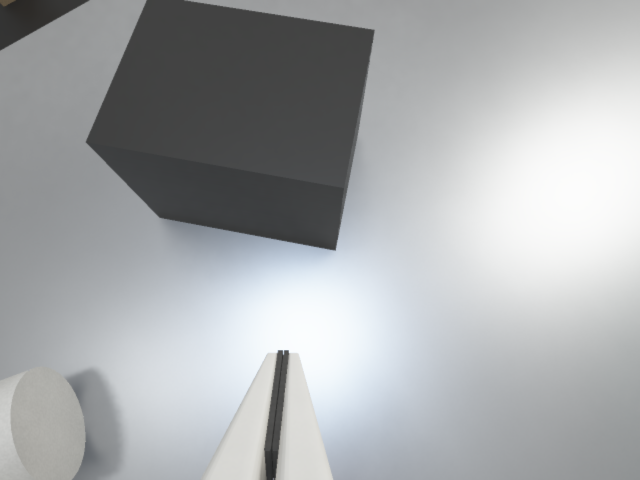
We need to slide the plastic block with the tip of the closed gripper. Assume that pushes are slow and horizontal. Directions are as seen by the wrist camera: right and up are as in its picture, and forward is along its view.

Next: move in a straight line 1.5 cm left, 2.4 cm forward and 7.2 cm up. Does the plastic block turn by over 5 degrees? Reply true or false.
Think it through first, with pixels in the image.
The push goes from [284, 365] to [248, 138].
In the image, it goes mostly up.
The center of mass is at [252, 136]. Projected to the push's height, it's at [242, 100].
The push's line passes through the center of mass.
Pushing up, through the center of mass, slides it with almost no turn.
Answer: false
